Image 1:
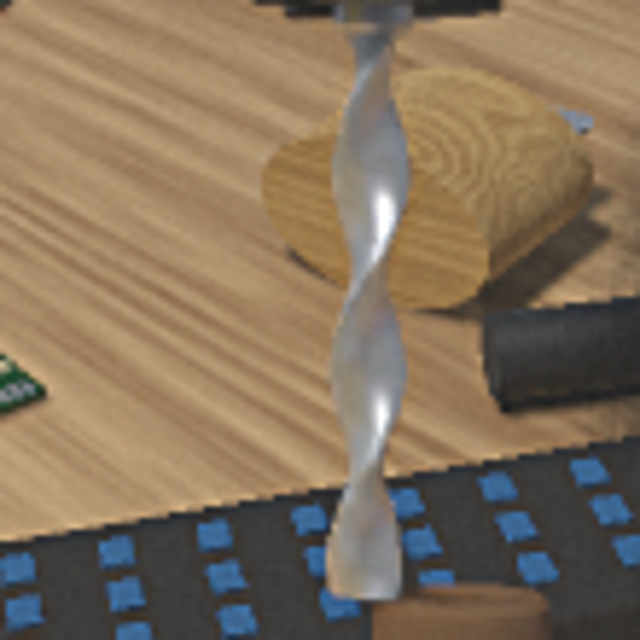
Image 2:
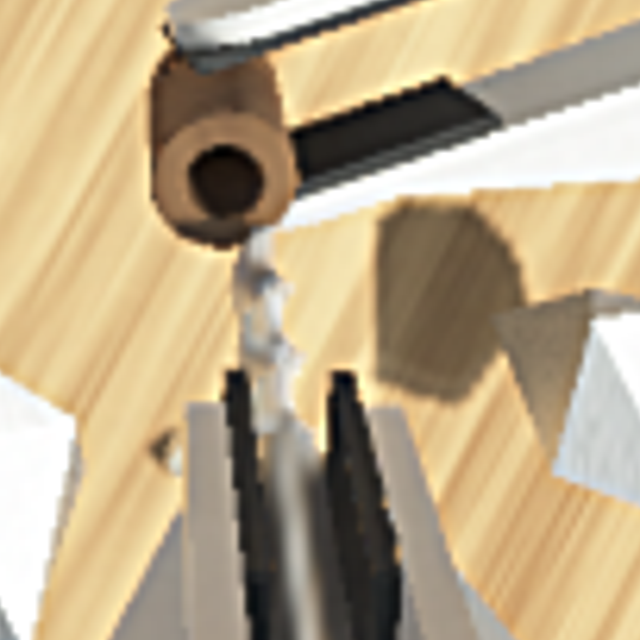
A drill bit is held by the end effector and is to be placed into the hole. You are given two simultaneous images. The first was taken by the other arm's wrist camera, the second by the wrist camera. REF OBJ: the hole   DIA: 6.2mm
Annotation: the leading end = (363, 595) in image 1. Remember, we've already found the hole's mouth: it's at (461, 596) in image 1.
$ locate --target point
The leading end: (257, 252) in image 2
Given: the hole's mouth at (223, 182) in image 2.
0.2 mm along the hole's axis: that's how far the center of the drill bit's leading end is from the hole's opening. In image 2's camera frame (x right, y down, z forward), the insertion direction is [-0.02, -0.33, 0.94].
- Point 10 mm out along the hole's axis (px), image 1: (464, 442)
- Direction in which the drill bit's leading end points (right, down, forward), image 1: [-0.02, 0.99, 0.15]
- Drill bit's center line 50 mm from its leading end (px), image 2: (300, 589)
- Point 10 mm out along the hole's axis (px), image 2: (228, 229)
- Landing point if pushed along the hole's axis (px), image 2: (257, 251)
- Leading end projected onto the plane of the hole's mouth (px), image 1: (363, 598)
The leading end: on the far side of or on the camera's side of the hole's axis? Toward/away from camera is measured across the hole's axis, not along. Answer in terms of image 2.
Far side
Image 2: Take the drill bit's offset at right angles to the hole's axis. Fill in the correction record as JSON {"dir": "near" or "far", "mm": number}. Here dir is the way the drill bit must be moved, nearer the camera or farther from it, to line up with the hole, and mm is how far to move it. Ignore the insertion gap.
{"dir": "near", "mm": 6.1}
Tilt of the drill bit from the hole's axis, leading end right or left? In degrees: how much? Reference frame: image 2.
Right, 0.3 deg
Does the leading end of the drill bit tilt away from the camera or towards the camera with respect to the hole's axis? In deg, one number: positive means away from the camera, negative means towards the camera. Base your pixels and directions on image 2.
0.2
